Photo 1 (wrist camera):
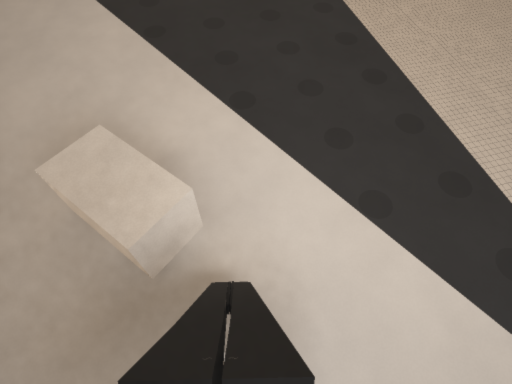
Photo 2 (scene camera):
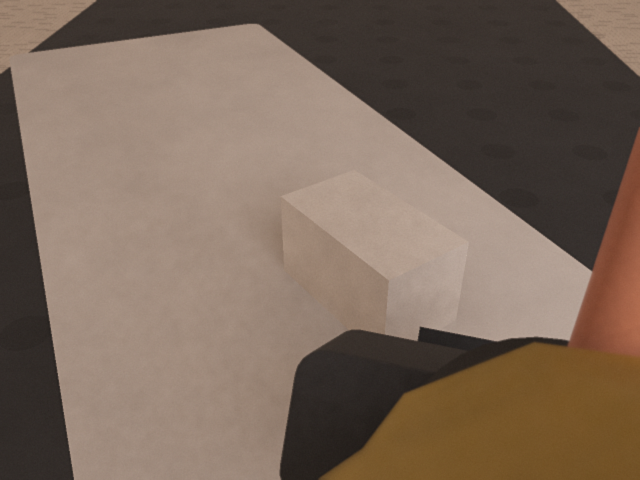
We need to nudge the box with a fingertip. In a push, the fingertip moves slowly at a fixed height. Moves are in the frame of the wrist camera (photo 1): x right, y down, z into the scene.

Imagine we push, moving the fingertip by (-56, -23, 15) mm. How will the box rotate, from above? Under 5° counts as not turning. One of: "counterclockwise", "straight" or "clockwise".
clockwise

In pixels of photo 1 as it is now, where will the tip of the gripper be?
(126, 233)

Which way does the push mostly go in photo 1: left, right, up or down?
left

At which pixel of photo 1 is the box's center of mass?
(125, 200)

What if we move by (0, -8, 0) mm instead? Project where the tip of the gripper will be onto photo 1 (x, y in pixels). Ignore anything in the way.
(231, 268)

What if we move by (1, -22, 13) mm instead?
(234, 236)

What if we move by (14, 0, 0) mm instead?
(261, 285)

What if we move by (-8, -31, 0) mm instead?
(215, 221)

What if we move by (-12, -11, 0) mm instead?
(205, 263)

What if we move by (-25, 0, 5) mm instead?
(180, 282)
